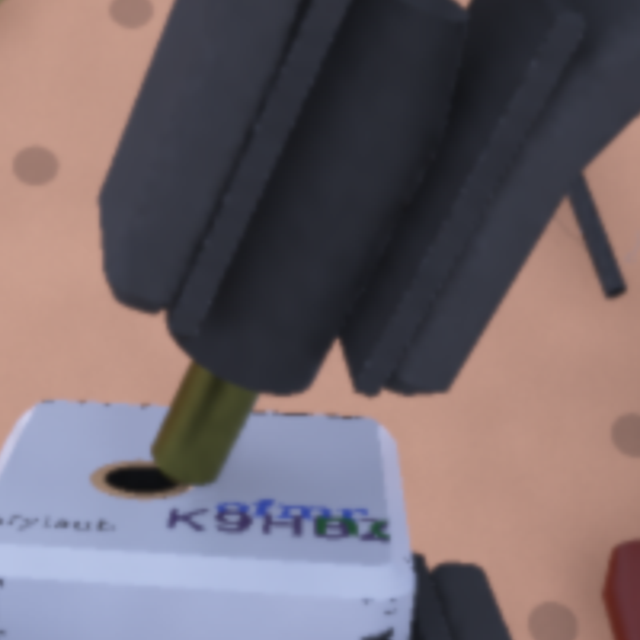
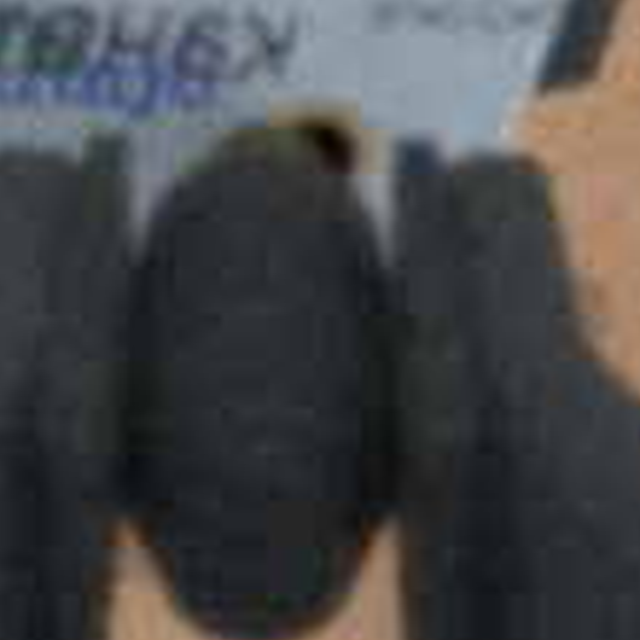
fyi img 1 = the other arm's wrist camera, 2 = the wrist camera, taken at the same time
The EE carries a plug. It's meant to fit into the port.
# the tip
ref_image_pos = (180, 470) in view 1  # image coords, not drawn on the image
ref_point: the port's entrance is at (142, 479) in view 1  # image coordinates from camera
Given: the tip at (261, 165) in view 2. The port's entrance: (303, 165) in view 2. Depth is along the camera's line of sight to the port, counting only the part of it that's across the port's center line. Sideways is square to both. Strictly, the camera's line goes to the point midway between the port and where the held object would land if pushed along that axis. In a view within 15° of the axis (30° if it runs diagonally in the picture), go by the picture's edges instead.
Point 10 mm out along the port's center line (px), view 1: (145, 349)
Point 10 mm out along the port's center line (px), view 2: (372, 290)
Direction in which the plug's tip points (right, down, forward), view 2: [0.02, -0.42, 0.91]
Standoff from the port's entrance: 1.3 mm
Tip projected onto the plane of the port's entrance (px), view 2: (253, 150)
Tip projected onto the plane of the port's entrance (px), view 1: (180, 486)

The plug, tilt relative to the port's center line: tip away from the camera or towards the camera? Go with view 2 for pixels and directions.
Away

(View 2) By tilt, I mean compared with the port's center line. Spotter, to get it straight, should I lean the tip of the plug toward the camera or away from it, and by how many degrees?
Toward the camera, 21.0°

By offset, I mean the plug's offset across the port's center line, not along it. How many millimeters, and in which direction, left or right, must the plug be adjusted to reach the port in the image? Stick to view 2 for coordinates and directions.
1.8 mm, right

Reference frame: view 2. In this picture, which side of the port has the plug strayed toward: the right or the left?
It has strayed toward the left.

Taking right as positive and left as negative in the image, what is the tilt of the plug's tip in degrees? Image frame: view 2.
10.9°

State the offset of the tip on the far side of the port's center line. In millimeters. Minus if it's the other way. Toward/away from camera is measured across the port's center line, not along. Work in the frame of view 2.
-2.4

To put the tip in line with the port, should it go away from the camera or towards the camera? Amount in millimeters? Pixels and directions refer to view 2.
2.4 mm away

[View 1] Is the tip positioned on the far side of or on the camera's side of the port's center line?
Camera's side
